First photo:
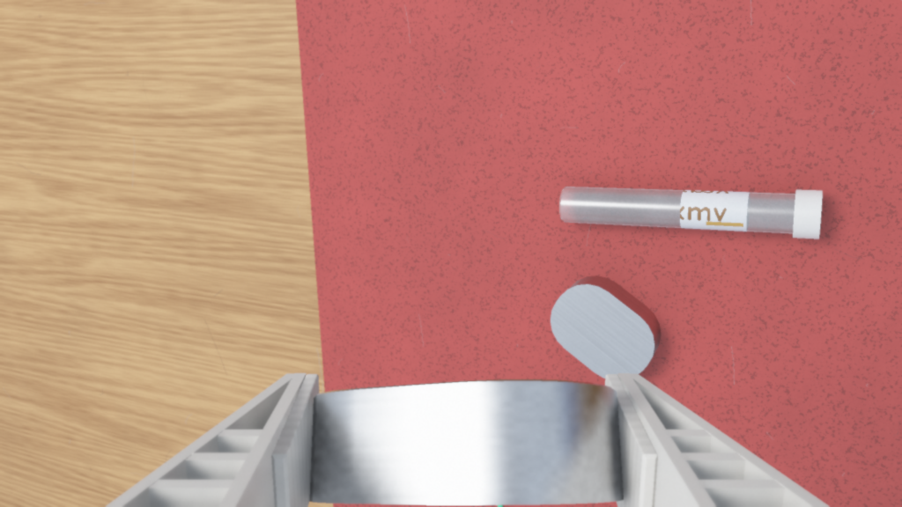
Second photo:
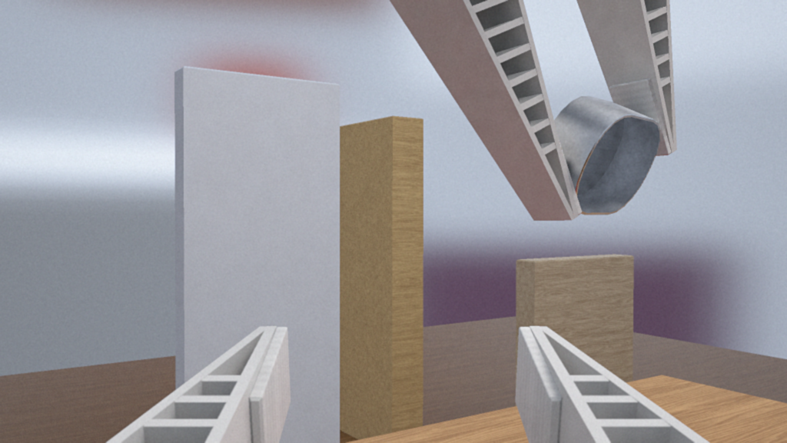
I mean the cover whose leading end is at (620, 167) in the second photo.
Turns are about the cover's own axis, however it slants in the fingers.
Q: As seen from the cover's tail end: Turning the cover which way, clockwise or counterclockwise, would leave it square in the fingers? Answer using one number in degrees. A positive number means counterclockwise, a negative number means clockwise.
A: -28
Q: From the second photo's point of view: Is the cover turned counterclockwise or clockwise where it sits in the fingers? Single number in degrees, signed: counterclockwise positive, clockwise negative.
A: -28
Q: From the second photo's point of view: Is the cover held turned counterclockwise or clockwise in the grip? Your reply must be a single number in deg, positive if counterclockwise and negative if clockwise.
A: -28
